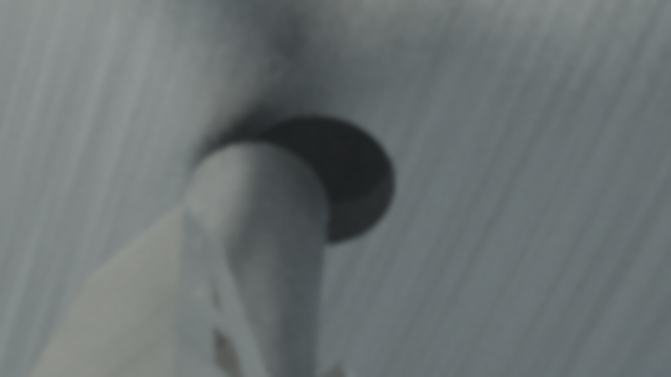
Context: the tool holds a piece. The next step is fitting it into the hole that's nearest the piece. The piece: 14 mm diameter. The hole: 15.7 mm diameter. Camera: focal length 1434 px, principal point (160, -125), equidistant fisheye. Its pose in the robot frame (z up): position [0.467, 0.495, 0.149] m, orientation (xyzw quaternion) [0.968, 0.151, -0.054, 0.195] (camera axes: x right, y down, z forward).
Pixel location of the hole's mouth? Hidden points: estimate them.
(317, 182)
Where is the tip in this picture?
(255, 209)
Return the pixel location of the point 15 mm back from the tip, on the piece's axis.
(242, 280)
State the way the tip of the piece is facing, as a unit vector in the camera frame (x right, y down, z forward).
[0.14, -0.20, 0.97]
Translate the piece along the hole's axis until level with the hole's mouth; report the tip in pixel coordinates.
(260, 184)
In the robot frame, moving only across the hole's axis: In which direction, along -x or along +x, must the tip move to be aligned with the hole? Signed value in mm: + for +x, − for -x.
5
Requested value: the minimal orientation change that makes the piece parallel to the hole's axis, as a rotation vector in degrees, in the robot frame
[10, 1, 0]
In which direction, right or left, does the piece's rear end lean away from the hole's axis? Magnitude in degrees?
Right, 1°
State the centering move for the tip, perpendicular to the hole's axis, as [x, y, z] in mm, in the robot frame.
[5.2, 2.3, 0.0]
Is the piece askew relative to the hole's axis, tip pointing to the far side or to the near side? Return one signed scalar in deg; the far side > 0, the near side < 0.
10
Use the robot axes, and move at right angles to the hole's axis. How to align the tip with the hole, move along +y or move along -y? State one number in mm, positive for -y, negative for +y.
-2
